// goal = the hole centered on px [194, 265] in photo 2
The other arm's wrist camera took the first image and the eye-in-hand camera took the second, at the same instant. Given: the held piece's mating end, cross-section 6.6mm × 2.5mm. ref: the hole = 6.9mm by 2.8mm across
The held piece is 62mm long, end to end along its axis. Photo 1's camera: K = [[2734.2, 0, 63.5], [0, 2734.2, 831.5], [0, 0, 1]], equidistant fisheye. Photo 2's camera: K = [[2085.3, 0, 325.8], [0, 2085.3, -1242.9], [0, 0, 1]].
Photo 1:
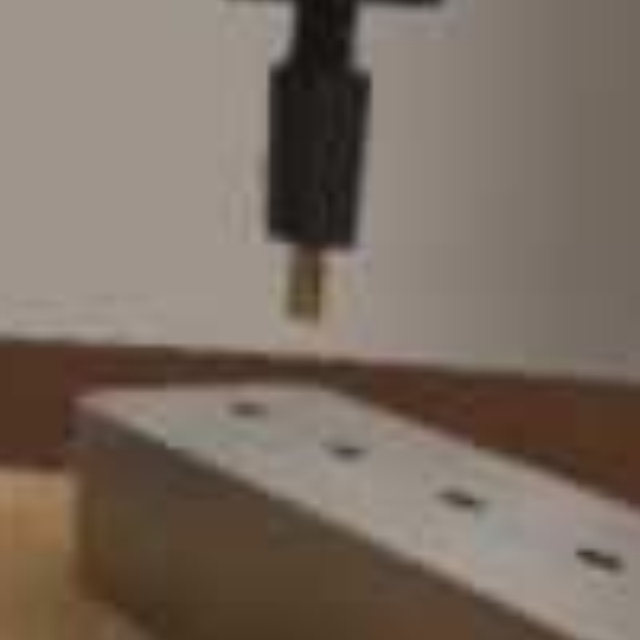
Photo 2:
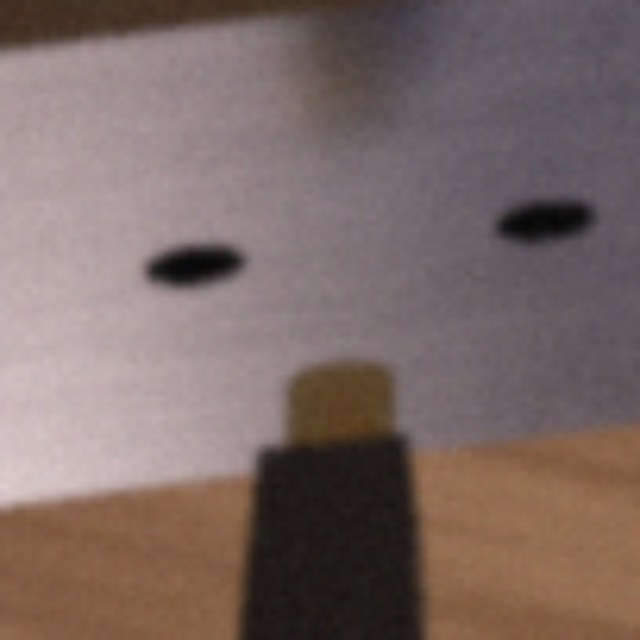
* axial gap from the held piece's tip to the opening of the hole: 11.9 mm
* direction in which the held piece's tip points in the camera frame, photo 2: [0.02, -0.03, 1.00]
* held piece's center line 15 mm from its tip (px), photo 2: (336, 608)
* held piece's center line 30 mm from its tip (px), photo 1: (324, 20)

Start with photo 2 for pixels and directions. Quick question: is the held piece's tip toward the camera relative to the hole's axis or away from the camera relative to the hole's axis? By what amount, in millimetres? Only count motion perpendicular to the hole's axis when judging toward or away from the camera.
toward, 2.1 mm

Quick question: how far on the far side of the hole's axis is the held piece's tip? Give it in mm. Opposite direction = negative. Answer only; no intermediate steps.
-2.1
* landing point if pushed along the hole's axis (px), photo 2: (339, 239)
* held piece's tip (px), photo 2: (340, 379)
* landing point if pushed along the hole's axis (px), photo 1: (299, 433)
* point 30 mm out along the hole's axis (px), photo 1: (359, 146)

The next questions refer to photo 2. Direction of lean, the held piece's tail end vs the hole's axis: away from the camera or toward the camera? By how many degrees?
away, 1.8°
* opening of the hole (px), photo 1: (347, 451)
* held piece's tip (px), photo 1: (303, 317)

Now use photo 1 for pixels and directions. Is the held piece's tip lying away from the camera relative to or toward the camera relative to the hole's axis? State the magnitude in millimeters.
away, 8.4 mm

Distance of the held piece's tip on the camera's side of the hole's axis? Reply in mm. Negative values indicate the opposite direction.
-8.4
